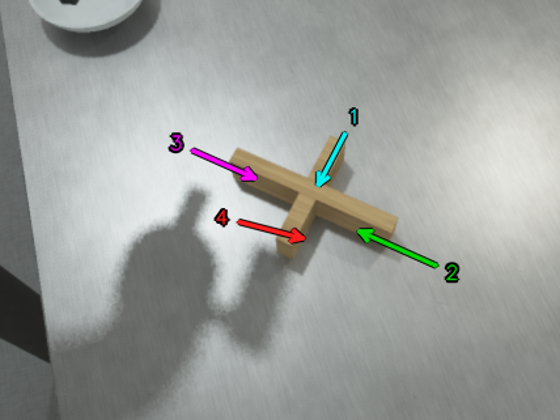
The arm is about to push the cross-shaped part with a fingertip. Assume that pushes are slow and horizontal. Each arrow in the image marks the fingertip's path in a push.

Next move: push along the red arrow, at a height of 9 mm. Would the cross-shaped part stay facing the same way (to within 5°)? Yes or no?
No

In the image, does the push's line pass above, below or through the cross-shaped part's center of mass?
Below it

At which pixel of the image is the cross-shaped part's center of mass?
(311, 196)

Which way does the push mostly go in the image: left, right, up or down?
right
